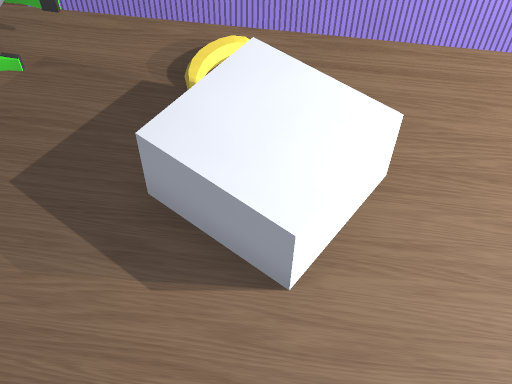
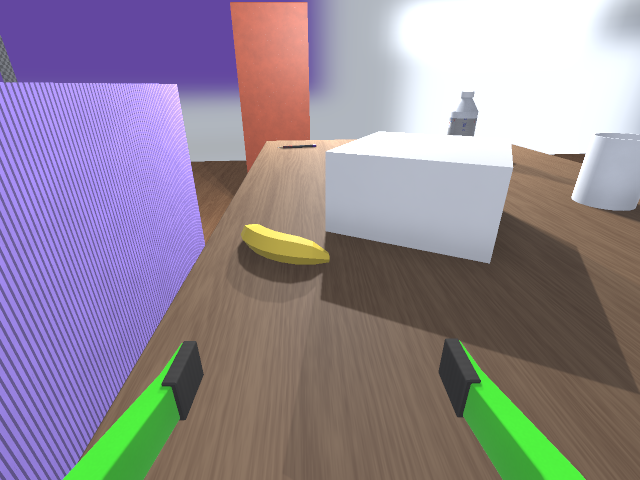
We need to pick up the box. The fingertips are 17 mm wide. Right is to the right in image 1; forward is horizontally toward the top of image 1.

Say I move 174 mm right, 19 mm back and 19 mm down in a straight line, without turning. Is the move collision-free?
Yes
